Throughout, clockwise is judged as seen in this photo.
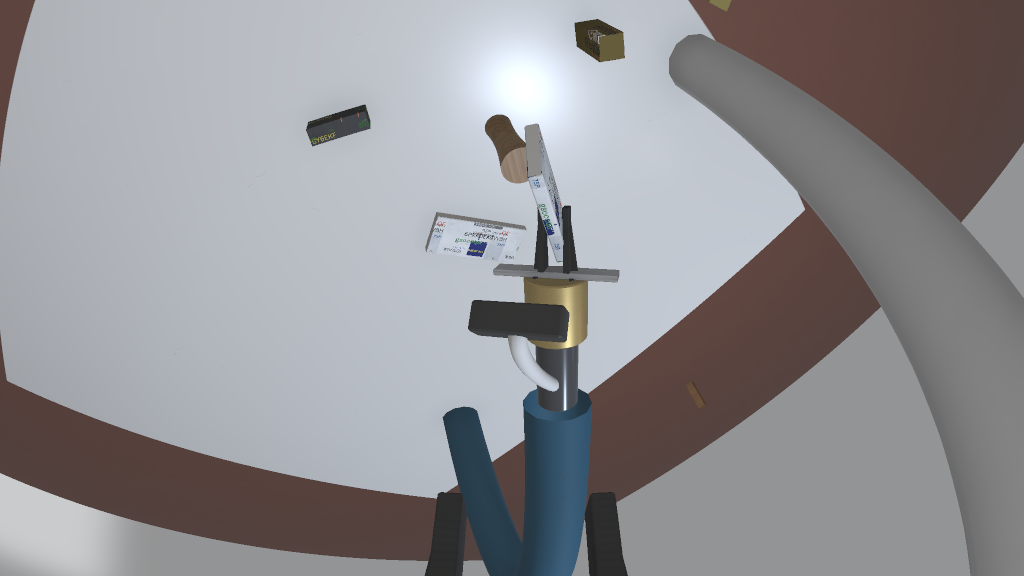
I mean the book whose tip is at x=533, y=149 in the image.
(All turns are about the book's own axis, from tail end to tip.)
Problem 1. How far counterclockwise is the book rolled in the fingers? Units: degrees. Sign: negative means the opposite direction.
+12

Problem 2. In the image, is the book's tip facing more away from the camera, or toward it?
Toward

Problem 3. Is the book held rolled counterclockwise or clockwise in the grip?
Counterclockwise
